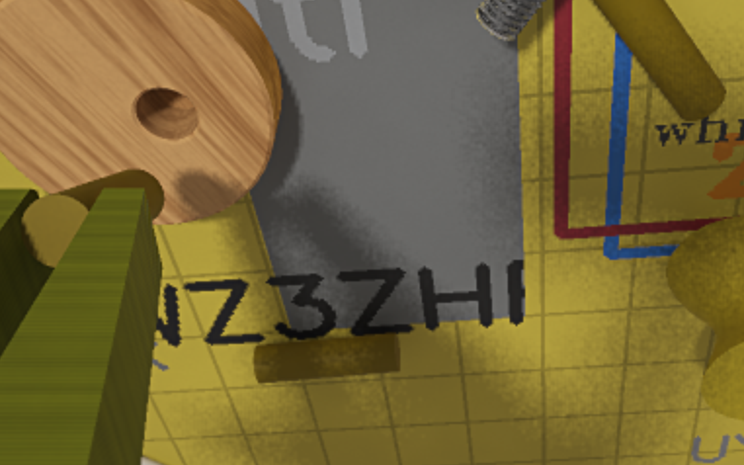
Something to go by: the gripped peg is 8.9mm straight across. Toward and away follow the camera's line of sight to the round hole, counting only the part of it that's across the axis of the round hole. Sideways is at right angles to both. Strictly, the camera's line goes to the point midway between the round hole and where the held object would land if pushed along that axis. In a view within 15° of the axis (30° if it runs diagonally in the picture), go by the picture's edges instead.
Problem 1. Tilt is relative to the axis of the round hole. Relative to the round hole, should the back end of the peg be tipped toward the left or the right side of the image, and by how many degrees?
Toward the right side, 12 degrees

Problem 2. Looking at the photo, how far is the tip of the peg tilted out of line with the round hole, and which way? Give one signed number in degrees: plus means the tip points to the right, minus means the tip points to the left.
12°

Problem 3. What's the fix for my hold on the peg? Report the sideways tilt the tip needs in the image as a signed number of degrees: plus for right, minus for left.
-12°

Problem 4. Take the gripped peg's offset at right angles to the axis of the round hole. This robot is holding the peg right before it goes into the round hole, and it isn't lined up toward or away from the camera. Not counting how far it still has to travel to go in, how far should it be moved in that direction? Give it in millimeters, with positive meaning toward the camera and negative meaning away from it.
+3 mm

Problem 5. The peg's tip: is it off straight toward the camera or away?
Away, by 30°.

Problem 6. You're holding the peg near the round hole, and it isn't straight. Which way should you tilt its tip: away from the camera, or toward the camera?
toward

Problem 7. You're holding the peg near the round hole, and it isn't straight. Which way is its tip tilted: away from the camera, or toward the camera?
away
